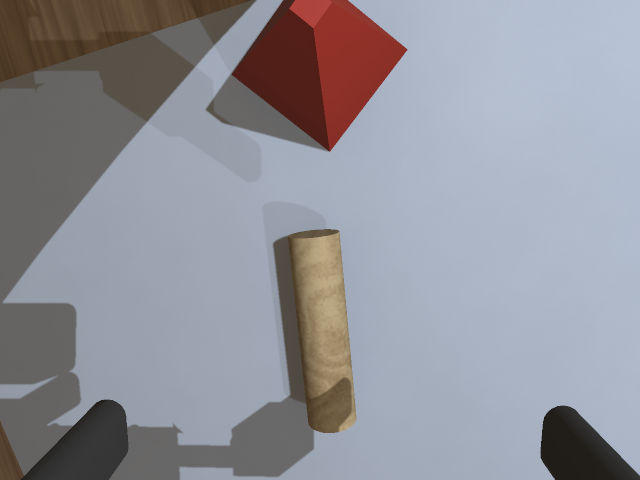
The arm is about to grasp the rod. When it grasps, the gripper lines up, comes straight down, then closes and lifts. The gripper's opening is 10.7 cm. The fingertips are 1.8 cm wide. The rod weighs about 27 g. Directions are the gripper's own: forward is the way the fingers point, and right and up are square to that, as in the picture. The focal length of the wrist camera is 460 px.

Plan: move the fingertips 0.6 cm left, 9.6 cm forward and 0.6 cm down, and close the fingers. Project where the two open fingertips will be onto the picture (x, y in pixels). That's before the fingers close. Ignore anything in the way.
(207, 324) and (435, 326)

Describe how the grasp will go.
It slips out of the fingers as they lift.

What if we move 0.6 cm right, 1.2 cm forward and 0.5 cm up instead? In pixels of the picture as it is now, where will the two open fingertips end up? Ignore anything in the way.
(165, 388) and (542, 392)

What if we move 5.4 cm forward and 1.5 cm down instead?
(193, 385) and (473, 388)
